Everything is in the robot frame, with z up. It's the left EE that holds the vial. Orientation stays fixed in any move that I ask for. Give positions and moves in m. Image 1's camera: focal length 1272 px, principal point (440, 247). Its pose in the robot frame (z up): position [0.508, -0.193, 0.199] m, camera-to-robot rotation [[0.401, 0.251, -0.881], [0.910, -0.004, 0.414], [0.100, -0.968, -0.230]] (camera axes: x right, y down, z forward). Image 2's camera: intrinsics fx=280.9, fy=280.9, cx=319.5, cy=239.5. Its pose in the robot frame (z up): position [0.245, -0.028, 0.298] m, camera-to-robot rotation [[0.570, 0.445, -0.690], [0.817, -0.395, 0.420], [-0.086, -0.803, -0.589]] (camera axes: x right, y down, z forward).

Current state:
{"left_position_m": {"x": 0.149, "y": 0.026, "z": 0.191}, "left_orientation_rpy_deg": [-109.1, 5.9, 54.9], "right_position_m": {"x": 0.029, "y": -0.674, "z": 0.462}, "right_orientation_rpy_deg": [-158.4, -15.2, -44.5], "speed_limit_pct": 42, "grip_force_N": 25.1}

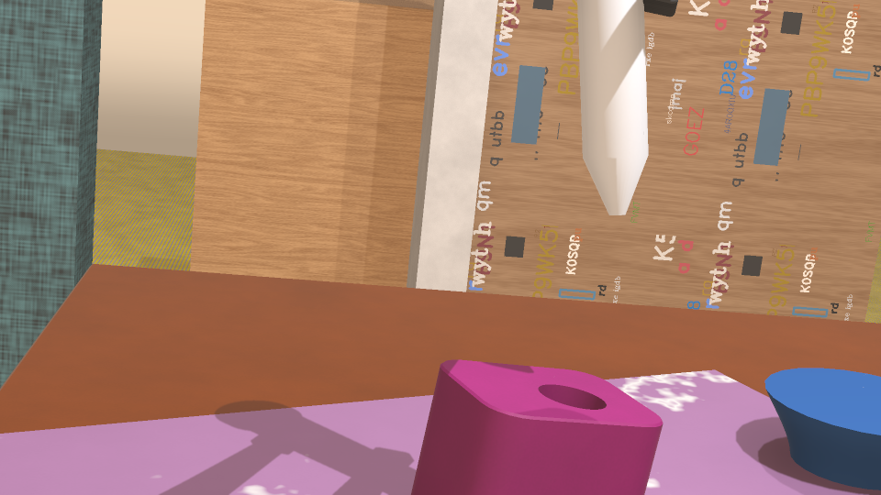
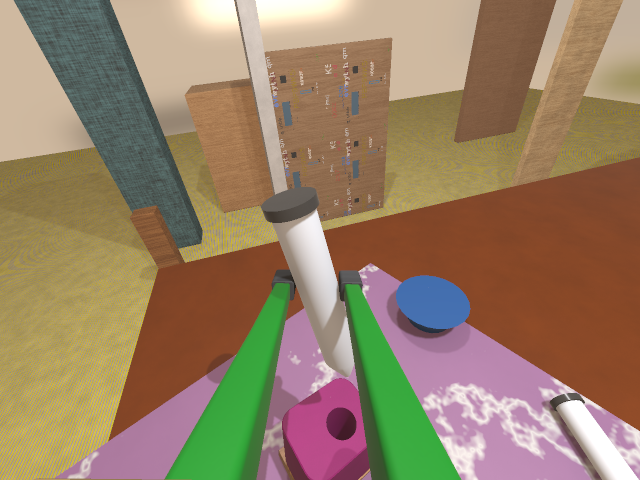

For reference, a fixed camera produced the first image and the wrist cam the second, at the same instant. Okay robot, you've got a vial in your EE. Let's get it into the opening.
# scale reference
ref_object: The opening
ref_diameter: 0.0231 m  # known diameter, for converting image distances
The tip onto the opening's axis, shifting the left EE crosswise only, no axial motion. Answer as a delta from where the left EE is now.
{"x": 0.001, "y": 0.000, "z": 0.000}

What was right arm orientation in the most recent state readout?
[-158.4, -15.2, -44.5]

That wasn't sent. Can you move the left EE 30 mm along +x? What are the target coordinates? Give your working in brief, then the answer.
Now at {"x": 0.149, "y": 0.026, "z": 0.191}
Move by {"x": 0.030, "y": 0.000, "z": 0.000}
x: 0.149 + 0.030 = 0.179
y: 0.026 + 0.000 = 0.026
z: 0.191 + 0.000 = 0.191
Final answer: {"x": 0.179, "y": 0.026, "z": 0.191}
